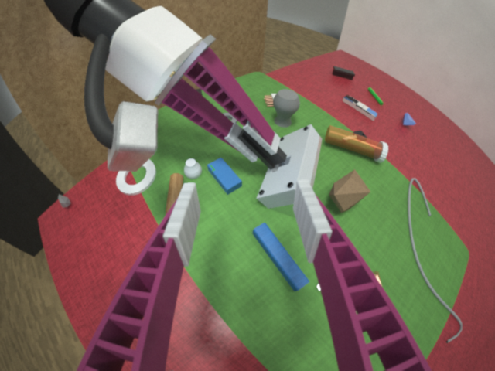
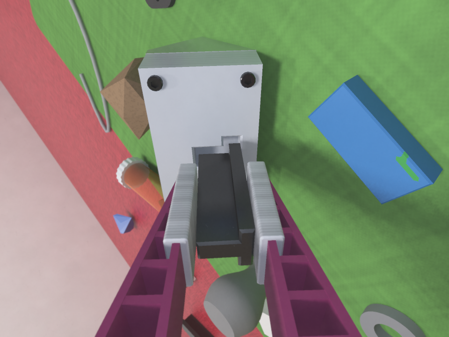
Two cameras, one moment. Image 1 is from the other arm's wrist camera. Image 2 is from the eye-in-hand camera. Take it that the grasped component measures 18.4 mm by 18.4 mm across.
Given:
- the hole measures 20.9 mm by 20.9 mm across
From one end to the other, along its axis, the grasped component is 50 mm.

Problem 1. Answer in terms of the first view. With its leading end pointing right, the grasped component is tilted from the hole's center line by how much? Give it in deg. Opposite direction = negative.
0
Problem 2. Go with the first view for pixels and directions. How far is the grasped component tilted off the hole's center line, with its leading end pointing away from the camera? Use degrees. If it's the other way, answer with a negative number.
0
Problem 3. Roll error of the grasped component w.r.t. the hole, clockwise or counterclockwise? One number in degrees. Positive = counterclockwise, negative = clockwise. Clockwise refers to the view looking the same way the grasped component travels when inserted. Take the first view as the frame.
0
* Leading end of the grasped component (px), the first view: [279, 161]
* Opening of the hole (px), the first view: [281, 162]
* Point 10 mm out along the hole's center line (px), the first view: [275, 156]
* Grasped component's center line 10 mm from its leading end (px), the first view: [273, 155]
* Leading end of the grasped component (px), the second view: [219, 159]
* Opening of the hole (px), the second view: [217, 157]
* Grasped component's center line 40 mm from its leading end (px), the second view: [224, 227]
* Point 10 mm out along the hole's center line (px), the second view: [218, 170]
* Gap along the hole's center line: 1.9 mm
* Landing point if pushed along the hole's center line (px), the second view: [219, 157]
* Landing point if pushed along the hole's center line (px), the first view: [280, 162]
